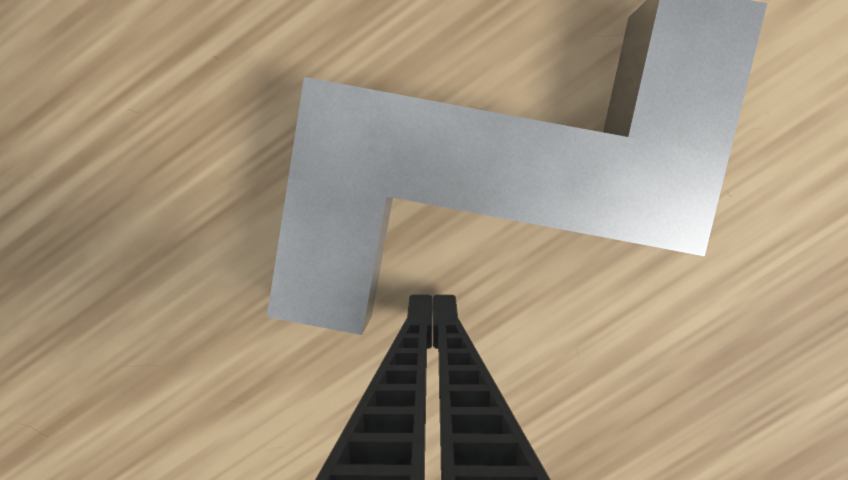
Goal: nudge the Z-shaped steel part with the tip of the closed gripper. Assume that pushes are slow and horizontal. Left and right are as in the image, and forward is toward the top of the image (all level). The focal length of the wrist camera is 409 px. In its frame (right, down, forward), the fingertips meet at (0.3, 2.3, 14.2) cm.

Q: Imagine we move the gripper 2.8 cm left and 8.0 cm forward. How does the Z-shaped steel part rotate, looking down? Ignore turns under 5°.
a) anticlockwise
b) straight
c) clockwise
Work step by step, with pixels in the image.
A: The push goes from (432, 306) to (348, 68).
In the image, it goes mostly up.
The center of mass is at (500, 170).
The push's line passes left of the center of mass.
Pushing up, left of the center of mass, turns it clockwise.
Answer: c
